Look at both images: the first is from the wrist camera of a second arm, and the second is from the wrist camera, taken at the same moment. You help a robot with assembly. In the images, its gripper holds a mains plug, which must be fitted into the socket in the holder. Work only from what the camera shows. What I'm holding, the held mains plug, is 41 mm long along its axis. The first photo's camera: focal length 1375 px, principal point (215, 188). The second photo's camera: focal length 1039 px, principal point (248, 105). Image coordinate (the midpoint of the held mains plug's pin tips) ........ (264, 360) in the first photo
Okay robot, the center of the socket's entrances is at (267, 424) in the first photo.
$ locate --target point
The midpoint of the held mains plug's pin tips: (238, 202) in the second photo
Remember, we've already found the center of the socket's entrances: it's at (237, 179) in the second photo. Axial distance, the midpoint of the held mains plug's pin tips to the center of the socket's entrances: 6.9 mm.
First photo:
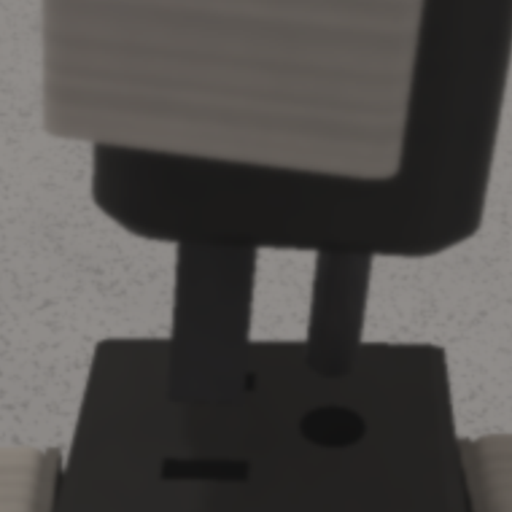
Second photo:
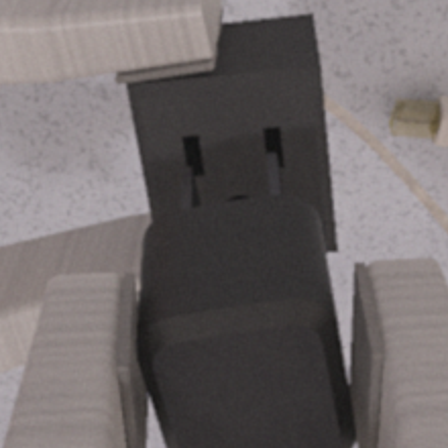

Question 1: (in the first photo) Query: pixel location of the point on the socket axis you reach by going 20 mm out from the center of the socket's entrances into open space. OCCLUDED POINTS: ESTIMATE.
(265, 233)
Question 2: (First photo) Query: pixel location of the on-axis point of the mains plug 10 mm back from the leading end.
(274, 262)
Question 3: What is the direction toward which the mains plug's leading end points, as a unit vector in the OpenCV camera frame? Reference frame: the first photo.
[-0.07, 0.89, 0.46]
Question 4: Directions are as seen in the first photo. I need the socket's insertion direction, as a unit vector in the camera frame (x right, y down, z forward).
[0.03, 0.88, 0.48]
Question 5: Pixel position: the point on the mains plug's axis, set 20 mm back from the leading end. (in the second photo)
(244, 292)
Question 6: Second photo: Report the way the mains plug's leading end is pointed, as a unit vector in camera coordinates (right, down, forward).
[-0.05, -0.54, 0.84]
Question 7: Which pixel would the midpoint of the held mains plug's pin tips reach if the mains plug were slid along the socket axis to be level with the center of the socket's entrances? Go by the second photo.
(238, 178)
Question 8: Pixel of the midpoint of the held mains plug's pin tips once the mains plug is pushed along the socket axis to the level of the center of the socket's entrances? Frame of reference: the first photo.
(264, 423)
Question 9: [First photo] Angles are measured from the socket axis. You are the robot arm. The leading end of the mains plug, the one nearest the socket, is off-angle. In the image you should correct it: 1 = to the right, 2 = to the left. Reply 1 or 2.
1
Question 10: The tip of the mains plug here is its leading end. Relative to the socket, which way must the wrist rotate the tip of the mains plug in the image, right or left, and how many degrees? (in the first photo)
Right, 5 degrees
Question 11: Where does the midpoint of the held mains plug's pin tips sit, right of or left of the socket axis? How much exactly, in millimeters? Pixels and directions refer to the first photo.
Left, 0.2 mm
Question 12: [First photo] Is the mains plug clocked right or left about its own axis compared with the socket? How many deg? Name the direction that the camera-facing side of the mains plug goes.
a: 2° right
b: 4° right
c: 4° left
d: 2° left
b
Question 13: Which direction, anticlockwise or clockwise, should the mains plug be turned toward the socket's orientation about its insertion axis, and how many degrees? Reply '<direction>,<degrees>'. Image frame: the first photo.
clockwise,4
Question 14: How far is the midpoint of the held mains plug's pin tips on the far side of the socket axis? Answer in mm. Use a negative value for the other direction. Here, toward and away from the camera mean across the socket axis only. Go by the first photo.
0.2
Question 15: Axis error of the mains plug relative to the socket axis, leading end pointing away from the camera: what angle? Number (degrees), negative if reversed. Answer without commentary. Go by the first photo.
-1
